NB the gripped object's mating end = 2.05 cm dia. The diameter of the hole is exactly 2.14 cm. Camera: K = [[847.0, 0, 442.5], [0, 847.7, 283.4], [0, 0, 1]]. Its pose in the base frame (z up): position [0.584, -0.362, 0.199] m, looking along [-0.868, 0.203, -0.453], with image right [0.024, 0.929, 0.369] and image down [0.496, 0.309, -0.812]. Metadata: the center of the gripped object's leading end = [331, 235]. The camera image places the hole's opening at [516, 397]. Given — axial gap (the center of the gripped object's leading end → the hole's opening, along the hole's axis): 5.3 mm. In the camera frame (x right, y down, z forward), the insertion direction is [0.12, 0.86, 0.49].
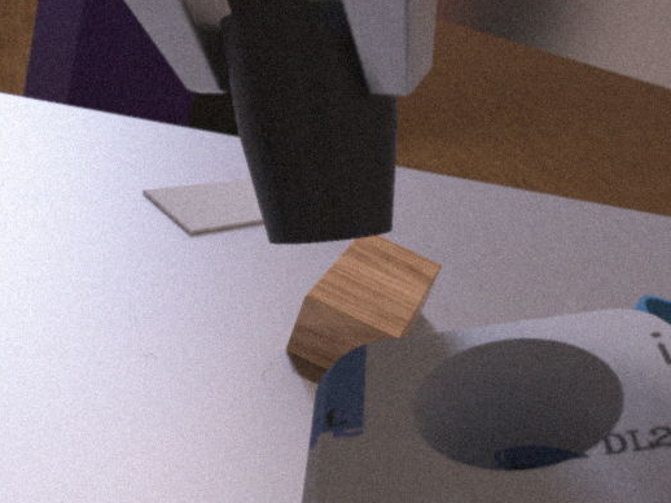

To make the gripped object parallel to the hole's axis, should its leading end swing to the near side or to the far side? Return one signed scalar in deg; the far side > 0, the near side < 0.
20
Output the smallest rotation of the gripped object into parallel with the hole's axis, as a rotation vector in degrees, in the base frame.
[2, 18, 10]
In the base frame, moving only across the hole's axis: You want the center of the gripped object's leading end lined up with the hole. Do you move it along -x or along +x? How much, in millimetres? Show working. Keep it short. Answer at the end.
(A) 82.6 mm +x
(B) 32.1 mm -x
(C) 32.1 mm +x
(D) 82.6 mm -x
Move right ≈ 17.9 mm, along [-0.09, 0.87, 0.48]
Move to the far side ≈ -33.7 mm, along [-1.00, -0.08, -0.04]
x: 17.9 × -0.09 + -33.7 × -1.0 = 32.1 mm
Answer: C
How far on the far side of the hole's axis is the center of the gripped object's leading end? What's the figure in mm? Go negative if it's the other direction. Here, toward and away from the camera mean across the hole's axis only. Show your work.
Leading end at [331, 235], hole at [516, 397]
Gap along the axis ≈ 5.3 mm
Pushed straight in, it lands at [338, 270]
Its miss has a component of 151.7 px to the far side
Scale that way ≈ 4.5 px/mm
Offset = 151.7 / 4.5 = 33.7 mm
Answer: 33.7
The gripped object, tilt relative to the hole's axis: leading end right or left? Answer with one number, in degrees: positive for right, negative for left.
-4
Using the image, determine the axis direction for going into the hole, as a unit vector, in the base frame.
[0.00, 0.48, -0.88]
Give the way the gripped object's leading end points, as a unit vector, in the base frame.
[0.35, 0.42, -0.84]
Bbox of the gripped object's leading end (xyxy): [269, 228, 392, 244]
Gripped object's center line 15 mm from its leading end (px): [318, 120]
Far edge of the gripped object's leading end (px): [333, 230]
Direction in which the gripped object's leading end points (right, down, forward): [0.09, 0.98, 0.16]
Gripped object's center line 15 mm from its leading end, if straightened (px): [308, 127]
